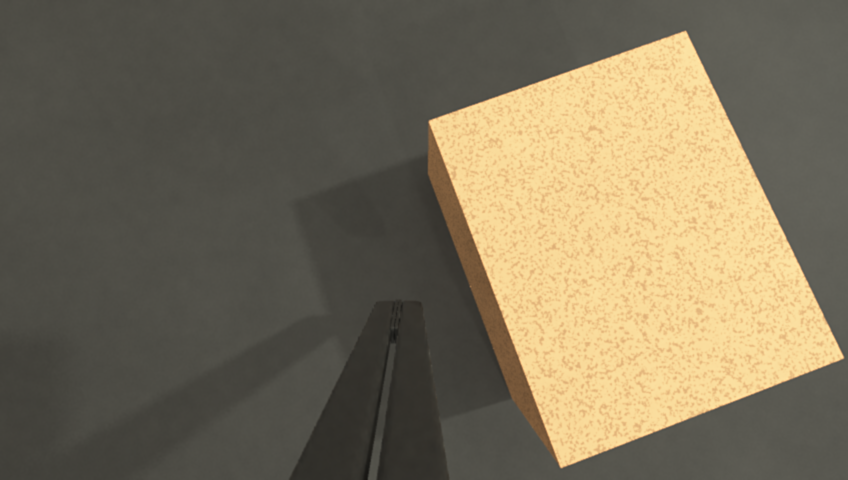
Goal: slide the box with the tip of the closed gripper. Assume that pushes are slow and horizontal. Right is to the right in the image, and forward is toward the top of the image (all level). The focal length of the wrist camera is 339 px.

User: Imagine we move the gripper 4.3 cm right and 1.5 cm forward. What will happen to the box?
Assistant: It slides along with almost no turn.
